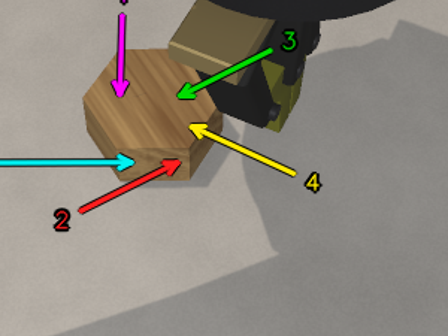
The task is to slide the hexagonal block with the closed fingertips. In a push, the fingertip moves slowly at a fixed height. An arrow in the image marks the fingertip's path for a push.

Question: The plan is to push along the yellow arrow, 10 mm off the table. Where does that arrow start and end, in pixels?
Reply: From (293, 173) to (192, 126)

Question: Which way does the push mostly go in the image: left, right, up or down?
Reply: left

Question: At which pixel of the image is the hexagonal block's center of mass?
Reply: (154, 114)

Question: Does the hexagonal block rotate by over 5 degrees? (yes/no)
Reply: no
